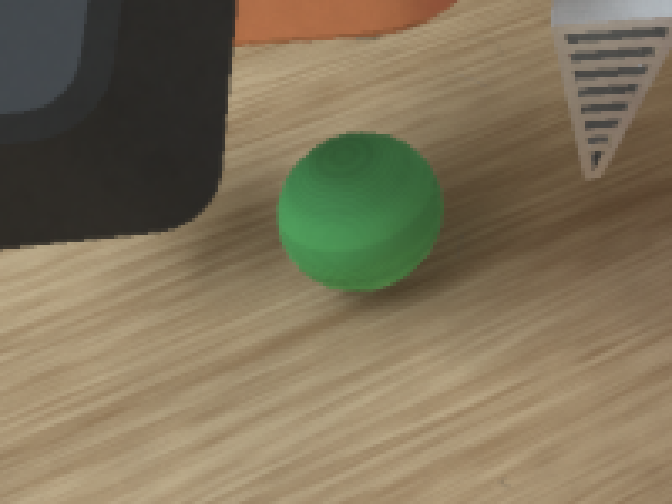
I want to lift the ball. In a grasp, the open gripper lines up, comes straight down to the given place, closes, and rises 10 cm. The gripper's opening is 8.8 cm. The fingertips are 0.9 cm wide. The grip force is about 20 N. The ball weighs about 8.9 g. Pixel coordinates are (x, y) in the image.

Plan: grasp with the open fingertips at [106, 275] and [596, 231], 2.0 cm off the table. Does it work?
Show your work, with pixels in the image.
Way in: clear.
The fingers overlap it by 0.7 cm from their tips.
They only catch its edge, so the first finger pushes it aside.
Answer: No
